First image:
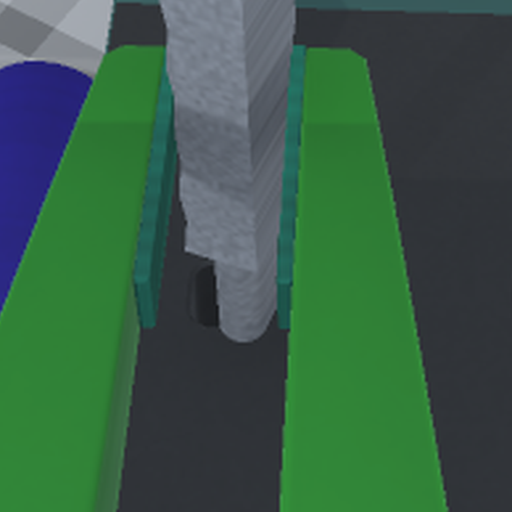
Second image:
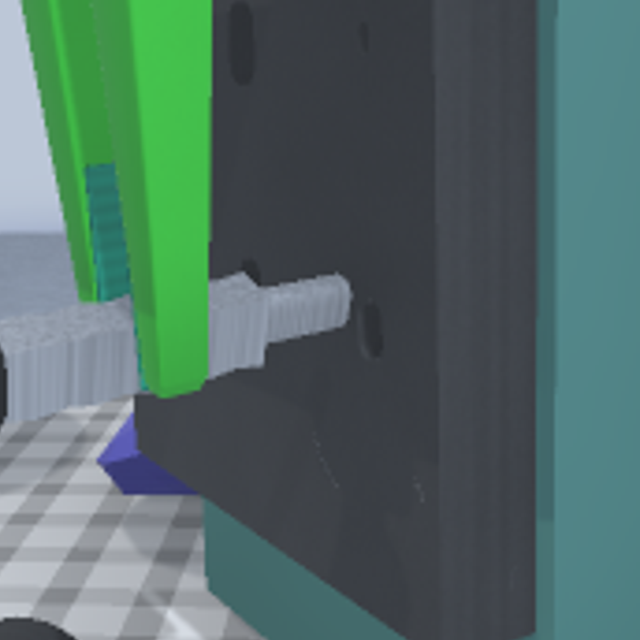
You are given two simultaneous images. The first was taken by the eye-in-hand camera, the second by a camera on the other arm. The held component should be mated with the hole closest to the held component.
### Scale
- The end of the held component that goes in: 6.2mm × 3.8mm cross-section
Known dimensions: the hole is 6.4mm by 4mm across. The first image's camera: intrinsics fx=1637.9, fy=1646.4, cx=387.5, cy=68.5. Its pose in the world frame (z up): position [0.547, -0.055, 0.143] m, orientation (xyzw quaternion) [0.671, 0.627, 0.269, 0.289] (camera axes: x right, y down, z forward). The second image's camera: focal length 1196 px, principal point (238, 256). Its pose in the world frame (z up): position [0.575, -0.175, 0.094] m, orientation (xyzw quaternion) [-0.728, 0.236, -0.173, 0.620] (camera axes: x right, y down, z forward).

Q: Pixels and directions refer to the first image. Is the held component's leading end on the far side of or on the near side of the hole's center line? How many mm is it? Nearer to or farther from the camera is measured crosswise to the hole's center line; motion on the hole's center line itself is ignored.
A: near side, 3.5 mm
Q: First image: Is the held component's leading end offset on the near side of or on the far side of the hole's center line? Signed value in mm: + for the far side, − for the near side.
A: -3.5
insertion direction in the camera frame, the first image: [-0.04, 0.69, 0.72]
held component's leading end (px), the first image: (250, 313)
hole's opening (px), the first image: (215, 292)
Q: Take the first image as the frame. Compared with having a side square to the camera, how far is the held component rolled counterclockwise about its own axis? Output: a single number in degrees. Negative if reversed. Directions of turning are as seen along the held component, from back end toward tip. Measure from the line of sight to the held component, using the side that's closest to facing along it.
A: -27
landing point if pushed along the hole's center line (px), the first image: (250, 325)
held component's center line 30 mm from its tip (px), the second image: (87, 354)
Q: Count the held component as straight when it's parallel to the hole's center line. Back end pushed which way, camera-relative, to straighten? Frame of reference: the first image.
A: Toward the camera.
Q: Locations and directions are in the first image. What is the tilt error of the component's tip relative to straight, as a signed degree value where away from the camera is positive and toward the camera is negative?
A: -3°
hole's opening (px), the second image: (370, 331)
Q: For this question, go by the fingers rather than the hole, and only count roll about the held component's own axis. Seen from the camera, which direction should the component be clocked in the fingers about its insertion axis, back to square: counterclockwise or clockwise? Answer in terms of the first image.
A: counterclockwise
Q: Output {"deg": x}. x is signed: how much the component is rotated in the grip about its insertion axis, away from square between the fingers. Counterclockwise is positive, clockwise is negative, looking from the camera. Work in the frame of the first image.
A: {"deg": -20}
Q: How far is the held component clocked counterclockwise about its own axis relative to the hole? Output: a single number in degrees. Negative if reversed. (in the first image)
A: -20
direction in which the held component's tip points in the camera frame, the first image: [-0.02, 0.72, 0.69]
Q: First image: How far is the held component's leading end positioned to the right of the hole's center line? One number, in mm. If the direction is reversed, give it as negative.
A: 2.7
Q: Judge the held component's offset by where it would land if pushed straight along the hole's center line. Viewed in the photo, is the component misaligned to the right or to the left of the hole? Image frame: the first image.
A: Right
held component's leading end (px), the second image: (340, 300)
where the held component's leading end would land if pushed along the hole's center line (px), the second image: (353, 298)
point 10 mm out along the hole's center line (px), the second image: (291, 344)
